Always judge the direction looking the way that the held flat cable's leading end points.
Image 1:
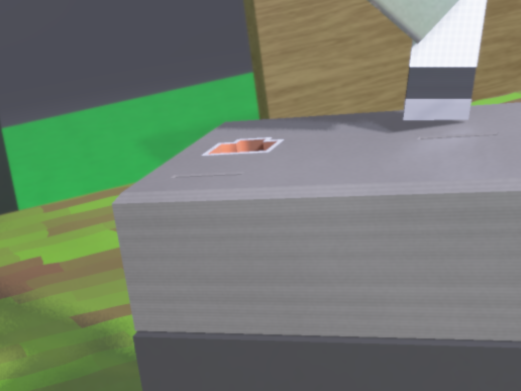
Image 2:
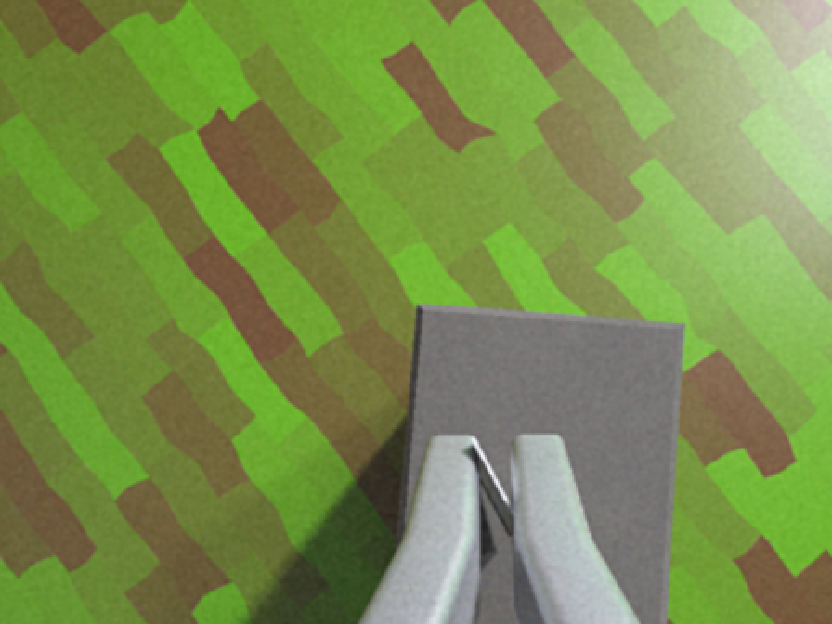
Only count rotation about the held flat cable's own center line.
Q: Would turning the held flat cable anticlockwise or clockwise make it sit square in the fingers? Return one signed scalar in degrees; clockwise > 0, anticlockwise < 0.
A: 27
